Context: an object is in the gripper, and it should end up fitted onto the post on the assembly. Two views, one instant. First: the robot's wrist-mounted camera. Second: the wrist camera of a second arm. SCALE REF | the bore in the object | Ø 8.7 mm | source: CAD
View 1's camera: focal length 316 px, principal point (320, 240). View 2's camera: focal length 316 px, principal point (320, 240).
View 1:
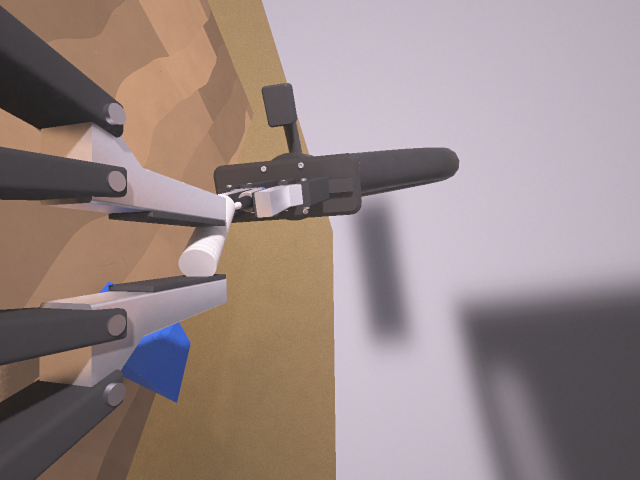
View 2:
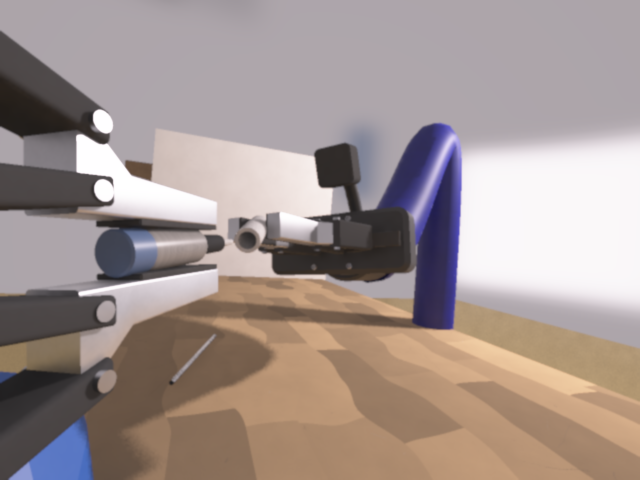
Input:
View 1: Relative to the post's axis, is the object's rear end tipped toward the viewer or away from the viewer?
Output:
Toward

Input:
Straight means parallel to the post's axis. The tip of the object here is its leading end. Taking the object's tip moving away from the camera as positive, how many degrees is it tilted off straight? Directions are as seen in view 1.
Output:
5°

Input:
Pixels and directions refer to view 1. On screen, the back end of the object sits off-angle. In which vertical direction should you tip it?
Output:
Up

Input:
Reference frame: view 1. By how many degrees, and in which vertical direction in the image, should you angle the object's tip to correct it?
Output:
19° down
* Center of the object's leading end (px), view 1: (222, 206)
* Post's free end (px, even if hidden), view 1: (231, 208)
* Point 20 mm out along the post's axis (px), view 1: (215, 214)
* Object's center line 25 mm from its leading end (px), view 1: (212, 230)
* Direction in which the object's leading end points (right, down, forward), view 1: [-0.10, -0.49, 0.87]
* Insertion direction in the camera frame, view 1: [0.09, -0.24, 0.97]
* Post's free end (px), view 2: (230, 242)
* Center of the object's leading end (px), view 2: (247, 240)
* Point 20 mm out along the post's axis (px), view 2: (250, 240)
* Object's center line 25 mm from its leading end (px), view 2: (254, 231)
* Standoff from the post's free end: 11.7 mm
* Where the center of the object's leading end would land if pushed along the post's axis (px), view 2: (235, 241)
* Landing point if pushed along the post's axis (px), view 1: (230, 203)

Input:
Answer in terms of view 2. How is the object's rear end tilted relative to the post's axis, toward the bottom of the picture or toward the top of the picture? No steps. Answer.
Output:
Up

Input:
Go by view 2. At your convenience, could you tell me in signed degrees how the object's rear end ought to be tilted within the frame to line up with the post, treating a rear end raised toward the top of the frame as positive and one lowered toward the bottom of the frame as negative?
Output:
-10°

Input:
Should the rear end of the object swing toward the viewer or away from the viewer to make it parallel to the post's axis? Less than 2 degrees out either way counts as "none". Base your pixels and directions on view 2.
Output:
Toward

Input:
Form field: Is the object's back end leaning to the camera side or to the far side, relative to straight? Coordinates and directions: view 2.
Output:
The back end leans 16° to the far side.
